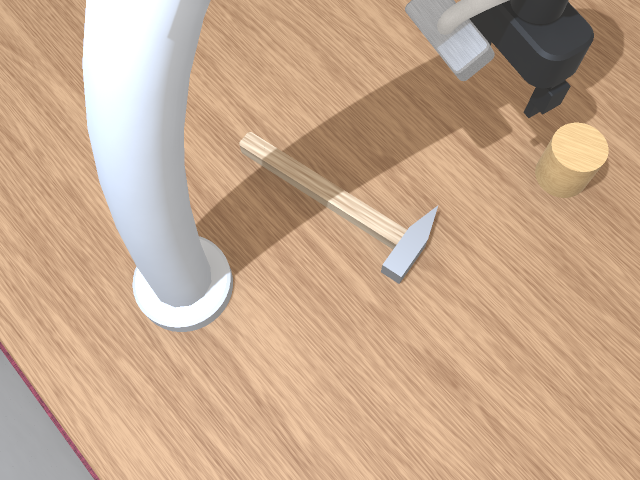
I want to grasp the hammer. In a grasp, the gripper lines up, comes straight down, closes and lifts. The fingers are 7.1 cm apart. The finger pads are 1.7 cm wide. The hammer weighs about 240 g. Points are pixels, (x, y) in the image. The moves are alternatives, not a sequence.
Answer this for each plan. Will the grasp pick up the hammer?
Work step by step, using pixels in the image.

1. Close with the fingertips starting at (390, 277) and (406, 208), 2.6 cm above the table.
Way in: clear.
Between the pads: nothing. They close 0.5 cm short of it.
Answer: No.

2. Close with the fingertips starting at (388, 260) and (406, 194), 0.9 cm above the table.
Way in: a finger hits the hammer at (396, 265).
Answer: No.
